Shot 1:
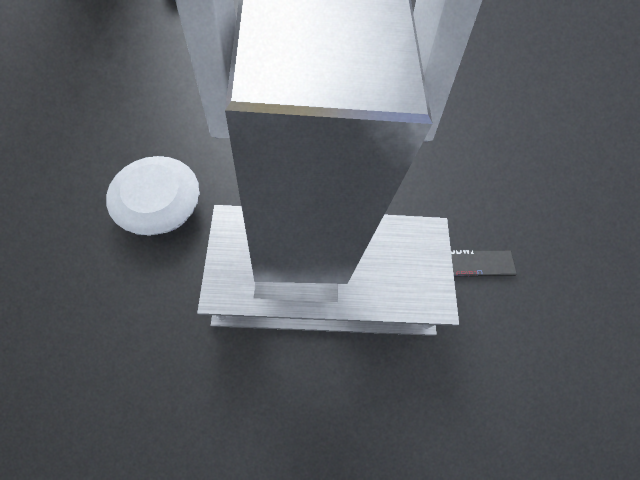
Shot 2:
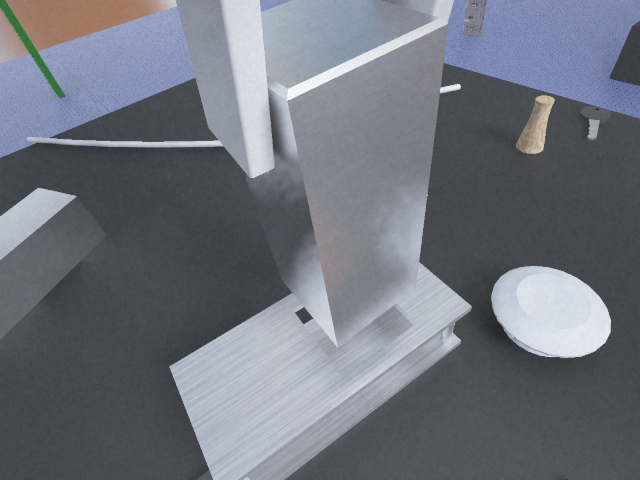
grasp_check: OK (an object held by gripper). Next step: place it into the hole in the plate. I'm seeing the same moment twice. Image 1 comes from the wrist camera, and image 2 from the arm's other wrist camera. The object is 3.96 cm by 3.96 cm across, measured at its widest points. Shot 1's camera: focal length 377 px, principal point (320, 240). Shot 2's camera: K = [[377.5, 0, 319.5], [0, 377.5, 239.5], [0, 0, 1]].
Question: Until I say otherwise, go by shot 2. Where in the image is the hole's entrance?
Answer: (352, 316)
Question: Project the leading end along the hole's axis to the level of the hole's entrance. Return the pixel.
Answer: (350, 317)
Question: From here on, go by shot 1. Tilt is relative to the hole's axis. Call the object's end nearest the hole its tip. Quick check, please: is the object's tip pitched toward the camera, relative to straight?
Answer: Yes
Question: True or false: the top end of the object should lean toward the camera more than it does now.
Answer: True
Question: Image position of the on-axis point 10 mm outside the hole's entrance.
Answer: (298, 253)
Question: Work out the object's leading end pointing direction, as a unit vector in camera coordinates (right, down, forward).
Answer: [-0.10, 0.42, 0.90]
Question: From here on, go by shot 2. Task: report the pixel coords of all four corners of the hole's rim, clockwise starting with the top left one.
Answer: (292, 309), (360, 267), (416, 323), (342, 376)
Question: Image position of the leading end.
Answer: (346, 285)
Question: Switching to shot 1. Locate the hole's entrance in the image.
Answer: (298, 260)
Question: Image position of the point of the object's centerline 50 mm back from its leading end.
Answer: (310, 178)
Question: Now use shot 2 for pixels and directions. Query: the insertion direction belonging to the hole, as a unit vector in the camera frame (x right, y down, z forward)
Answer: [0.12, 0.68, 0.72]
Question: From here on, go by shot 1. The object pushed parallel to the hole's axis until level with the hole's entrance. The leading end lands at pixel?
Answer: (300, 260)
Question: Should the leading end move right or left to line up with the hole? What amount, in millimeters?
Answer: Left, 1.3 mm
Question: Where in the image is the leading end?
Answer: (301, 241)
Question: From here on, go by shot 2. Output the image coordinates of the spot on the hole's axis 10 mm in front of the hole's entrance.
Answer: (351, 304)
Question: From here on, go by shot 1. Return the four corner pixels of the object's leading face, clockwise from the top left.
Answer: (262, 204), (341, 207), (344, 282), (257, 280)
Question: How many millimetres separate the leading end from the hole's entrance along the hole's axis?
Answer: 25.0 mm
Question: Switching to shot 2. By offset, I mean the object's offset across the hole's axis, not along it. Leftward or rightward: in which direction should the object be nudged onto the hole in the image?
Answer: Rightward
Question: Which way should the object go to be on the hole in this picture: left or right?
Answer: right
